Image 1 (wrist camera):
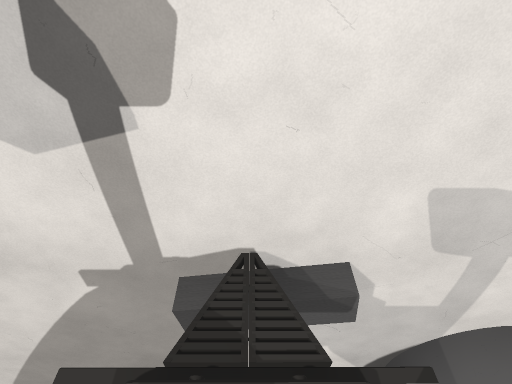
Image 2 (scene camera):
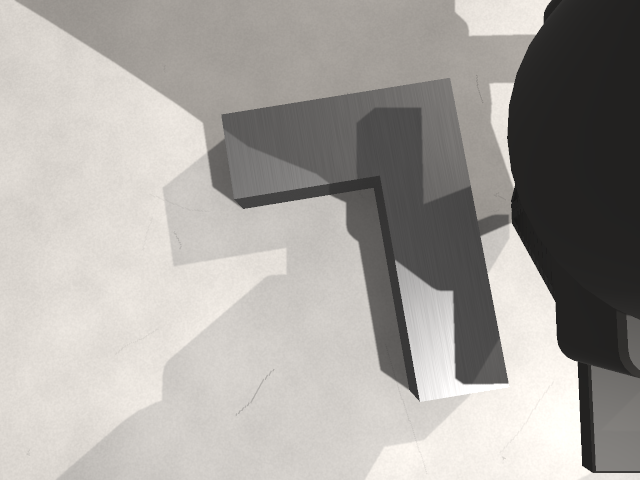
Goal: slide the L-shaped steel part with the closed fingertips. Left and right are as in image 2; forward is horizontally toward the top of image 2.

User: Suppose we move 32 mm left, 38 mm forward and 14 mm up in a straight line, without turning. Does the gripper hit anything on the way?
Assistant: Yes.
